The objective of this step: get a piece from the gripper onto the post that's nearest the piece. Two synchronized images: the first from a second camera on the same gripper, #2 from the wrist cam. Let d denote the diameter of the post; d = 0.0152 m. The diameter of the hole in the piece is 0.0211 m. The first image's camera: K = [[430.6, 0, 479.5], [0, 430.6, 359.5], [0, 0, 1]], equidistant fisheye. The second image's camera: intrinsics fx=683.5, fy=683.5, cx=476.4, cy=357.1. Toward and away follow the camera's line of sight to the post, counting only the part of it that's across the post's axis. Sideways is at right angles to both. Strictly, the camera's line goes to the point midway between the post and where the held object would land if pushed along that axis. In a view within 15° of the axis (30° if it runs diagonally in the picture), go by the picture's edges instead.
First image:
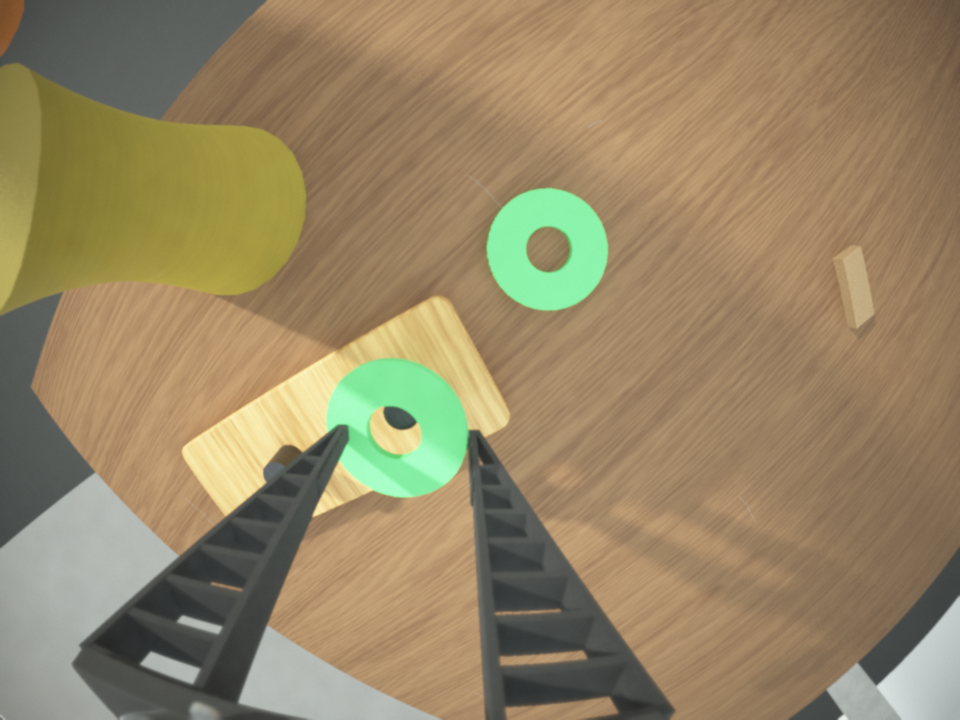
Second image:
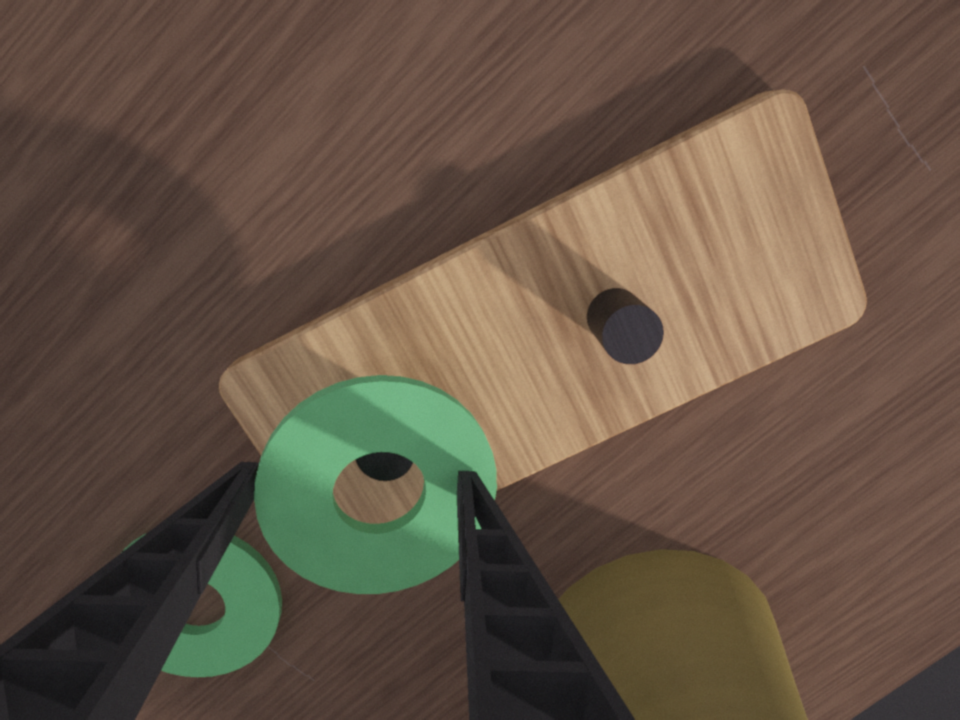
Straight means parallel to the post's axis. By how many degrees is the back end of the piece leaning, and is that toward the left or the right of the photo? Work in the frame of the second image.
9°, toward the right.
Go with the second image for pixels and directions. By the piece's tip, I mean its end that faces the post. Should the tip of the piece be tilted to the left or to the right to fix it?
The tip should be tilted to the right.
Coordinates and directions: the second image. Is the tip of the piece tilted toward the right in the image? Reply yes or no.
no
